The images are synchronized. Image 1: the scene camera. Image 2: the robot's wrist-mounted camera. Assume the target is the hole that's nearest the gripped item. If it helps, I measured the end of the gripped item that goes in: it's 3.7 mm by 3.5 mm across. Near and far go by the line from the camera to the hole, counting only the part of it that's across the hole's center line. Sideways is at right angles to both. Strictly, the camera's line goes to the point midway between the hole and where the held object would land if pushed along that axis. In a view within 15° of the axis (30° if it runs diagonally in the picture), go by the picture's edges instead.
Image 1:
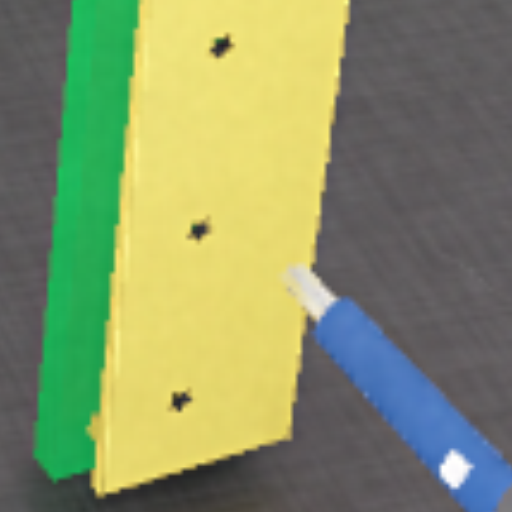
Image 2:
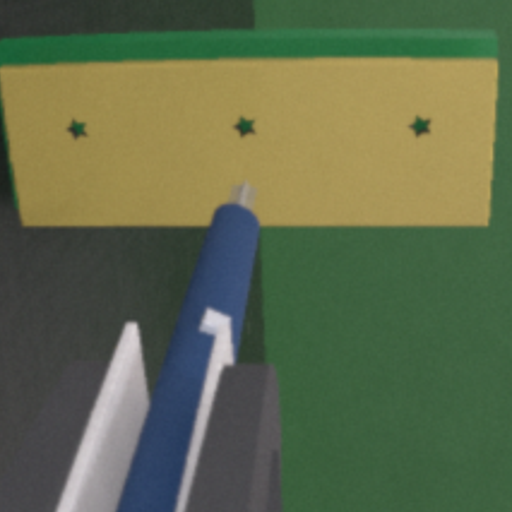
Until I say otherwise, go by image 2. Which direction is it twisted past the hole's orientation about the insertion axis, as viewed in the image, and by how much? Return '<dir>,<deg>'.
clockwise,27

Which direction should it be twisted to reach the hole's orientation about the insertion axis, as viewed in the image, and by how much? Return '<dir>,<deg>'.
counterclockwise,27

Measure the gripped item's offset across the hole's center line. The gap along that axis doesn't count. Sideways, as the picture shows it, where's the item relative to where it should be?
Too far right

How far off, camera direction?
4.2 mm too far from the camera.
